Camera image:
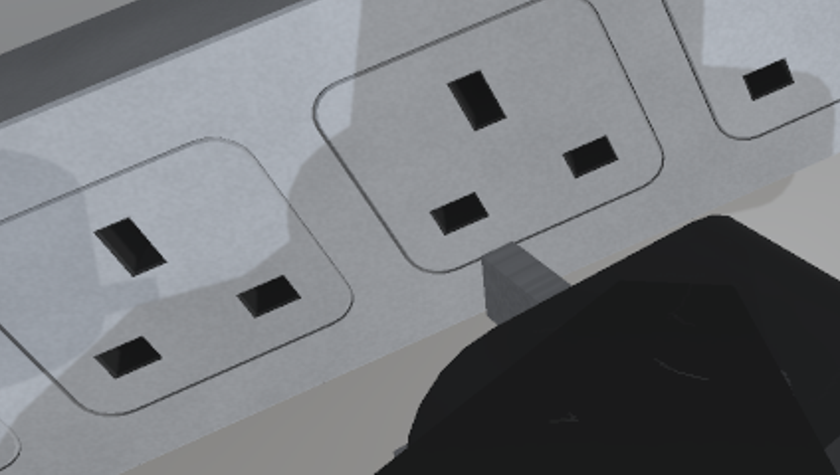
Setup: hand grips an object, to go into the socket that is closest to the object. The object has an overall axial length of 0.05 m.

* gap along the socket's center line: 42.3 mm
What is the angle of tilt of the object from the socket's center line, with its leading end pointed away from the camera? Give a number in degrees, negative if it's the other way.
4.4
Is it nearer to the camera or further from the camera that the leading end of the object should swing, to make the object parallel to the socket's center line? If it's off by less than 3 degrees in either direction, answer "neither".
nearer
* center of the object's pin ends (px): (501, 330)
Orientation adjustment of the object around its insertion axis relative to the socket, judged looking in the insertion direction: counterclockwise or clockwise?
counterclockwise
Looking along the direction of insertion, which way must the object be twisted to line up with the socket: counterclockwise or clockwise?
counterclockwise
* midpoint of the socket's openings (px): (499, 139)
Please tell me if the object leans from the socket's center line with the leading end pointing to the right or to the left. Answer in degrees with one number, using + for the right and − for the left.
-31.5
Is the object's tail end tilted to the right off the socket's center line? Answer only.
yes
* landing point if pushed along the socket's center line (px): (499, 139)
